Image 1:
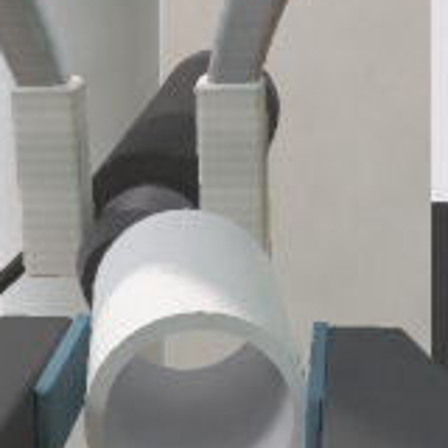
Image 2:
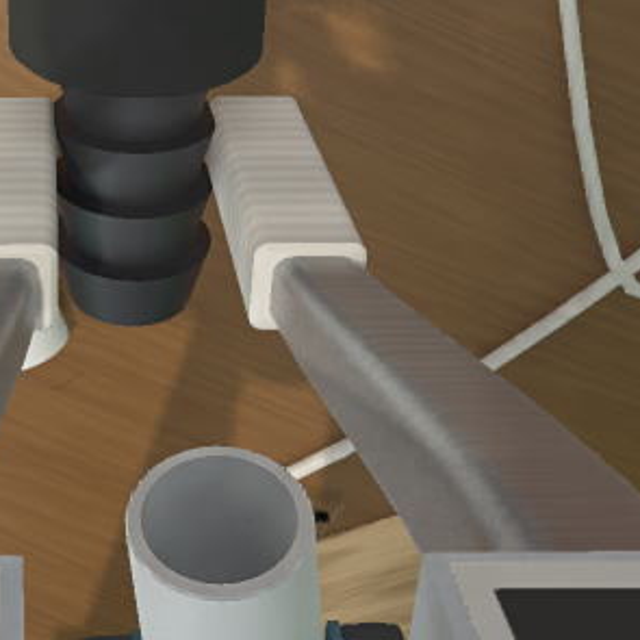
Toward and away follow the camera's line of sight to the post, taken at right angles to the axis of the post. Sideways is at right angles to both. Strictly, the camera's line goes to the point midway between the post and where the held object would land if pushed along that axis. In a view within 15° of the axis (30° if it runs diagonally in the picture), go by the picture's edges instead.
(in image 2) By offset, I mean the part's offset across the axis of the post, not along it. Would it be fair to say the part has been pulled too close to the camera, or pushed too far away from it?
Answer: pulled
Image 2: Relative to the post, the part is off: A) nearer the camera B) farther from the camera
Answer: A
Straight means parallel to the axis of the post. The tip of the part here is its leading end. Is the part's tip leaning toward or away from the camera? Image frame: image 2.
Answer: It's leaning toward the camera.
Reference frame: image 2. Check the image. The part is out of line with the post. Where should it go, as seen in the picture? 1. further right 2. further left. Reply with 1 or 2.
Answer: 2
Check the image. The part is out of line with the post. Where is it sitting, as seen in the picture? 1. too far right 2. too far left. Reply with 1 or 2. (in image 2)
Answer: 1
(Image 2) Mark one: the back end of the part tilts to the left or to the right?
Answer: right
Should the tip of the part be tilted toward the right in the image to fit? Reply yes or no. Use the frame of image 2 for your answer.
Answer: yes
